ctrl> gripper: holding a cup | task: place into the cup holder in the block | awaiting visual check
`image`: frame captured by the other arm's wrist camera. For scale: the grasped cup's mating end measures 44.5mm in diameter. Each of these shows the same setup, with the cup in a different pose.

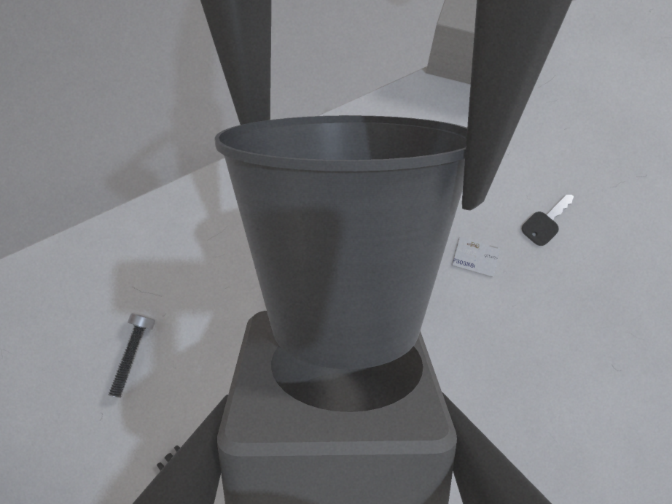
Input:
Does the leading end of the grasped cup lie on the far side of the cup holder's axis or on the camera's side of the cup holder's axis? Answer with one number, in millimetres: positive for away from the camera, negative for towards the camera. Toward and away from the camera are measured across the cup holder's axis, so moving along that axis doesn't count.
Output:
-0.6

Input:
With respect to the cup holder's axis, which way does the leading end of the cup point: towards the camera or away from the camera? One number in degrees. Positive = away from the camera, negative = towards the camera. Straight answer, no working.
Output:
0.0

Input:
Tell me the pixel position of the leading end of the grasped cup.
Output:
[345, 325]

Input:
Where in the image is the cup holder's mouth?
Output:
[346, 360]

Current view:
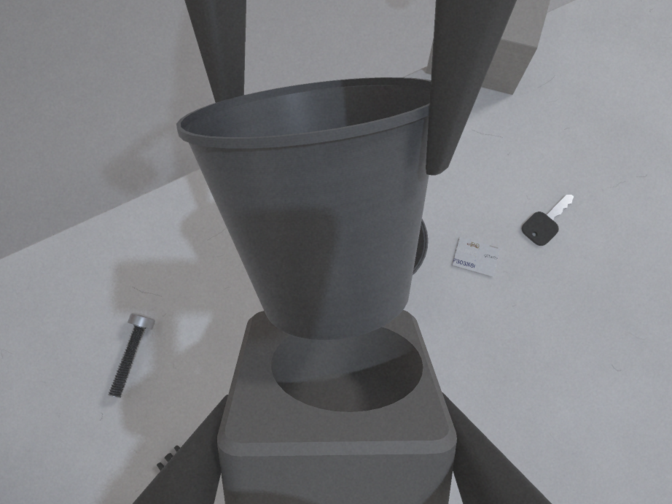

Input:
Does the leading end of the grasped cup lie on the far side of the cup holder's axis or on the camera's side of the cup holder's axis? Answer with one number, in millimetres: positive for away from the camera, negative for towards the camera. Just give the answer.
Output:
3.5

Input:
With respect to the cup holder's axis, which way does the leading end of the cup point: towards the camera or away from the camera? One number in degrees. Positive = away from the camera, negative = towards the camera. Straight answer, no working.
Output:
4.3

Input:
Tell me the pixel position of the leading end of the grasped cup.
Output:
[336, 295]

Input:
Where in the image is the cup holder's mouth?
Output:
[346, 360]

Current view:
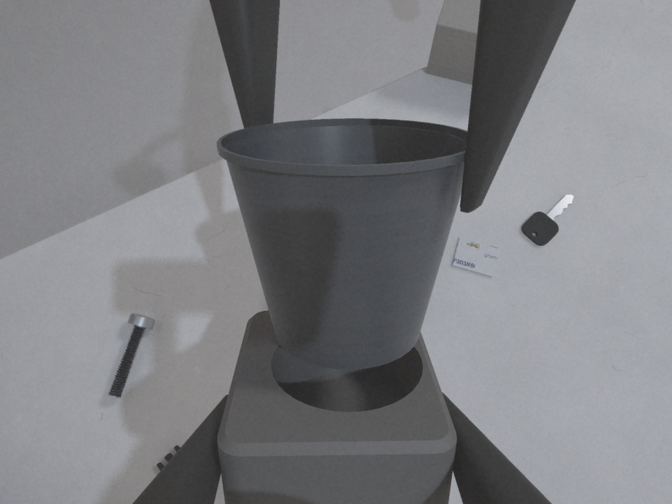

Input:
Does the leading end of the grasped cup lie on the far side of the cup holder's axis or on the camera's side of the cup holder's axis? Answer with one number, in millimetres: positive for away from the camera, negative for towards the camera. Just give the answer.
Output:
1.0

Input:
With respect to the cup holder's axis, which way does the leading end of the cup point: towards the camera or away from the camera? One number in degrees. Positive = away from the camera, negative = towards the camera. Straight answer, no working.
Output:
0.2

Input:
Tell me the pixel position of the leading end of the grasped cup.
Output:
[346, 325]

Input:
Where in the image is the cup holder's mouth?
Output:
[346, 360]

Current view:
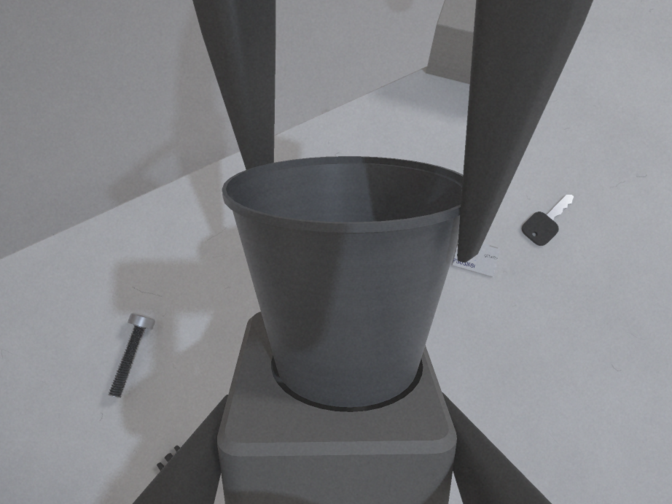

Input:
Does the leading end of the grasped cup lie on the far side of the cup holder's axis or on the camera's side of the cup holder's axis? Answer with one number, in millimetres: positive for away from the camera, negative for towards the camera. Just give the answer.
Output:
0.0

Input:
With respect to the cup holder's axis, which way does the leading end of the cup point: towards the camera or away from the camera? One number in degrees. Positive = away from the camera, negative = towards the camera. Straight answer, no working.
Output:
0.0

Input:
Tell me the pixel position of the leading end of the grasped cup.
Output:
[346, 359]

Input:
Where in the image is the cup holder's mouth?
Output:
[346, 360]

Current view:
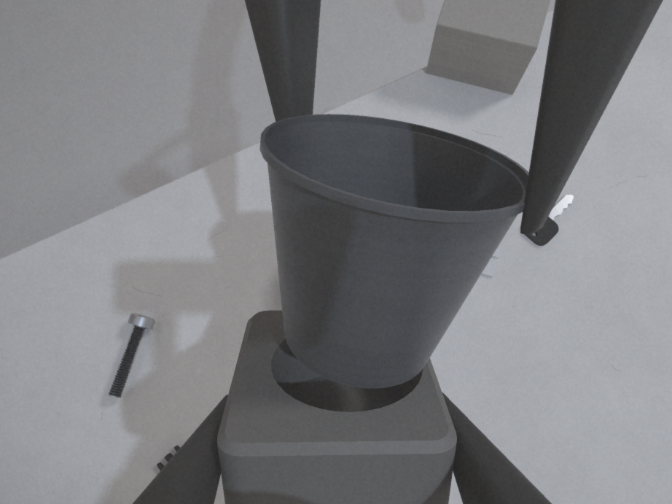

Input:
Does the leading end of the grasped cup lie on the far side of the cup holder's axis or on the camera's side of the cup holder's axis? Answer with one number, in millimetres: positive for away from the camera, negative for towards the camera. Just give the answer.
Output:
-1.6

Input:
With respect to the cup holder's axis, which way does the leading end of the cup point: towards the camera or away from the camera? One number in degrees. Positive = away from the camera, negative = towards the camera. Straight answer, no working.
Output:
6.1

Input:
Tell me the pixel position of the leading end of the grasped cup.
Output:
[356, 334]

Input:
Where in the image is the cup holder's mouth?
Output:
[346, 360]
